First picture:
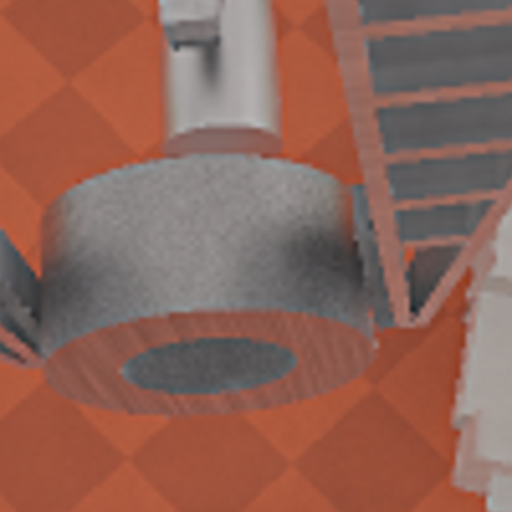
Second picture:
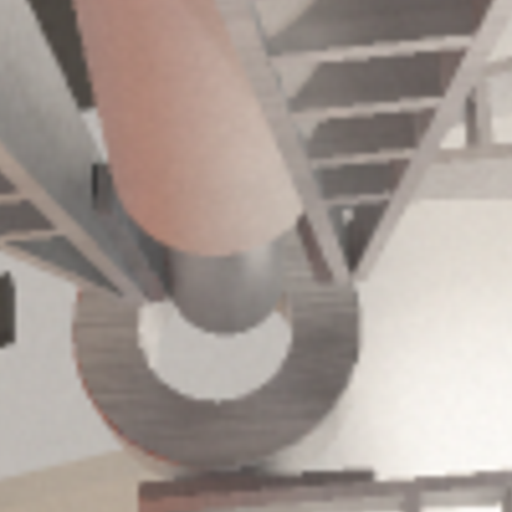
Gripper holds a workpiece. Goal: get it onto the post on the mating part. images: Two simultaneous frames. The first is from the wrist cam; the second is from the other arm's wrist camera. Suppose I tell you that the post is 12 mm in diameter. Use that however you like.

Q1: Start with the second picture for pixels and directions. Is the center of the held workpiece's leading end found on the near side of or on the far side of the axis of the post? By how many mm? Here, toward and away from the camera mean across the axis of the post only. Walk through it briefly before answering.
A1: The second picture: leading end at (215, 325), post at (225, 280)
The first picture: leading end at (200, 222), post at (222, 149)
Let g be the gap along the axis, d the offset away from the second picture's camera, and s the offset to the right in the second picture
s ≈ -1.5 mm
In the second picture it looks 4.8 mm out along the axis: 0.32 g - 0.95 d - 0.01 s = 4.8
In the first picture it looks 7.0 mm out along the axis: 0.92 g - 0.03 d - 0.39 s = 7.0
Solving: g = 6.9 mm, d = -2.7 mm
Answer: Near side, 2.7 mm
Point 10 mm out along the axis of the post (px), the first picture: (227, 245)
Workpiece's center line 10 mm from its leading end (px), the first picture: (206, 318)
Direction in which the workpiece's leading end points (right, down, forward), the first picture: [-0.10, -0.93, 0.35]
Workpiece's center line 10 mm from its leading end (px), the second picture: (222, 349)
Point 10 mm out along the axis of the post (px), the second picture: (228, 309)
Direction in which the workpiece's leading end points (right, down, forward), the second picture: [0.07, -0.33, -0.94]
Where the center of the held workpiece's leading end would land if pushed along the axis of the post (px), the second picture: (213, 305)
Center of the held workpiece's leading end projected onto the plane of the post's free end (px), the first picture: (197, 157)
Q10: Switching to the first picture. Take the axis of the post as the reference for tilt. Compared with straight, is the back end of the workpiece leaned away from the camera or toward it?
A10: Toward the camera
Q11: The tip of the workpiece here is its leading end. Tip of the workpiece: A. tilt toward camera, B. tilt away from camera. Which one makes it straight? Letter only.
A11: A
